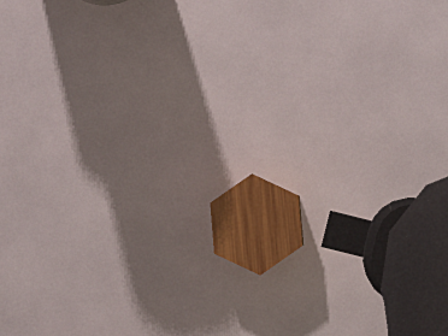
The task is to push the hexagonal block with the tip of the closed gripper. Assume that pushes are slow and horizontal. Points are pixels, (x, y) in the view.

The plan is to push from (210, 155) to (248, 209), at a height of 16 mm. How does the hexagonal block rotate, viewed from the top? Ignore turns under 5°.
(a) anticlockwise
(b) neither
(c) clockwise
b
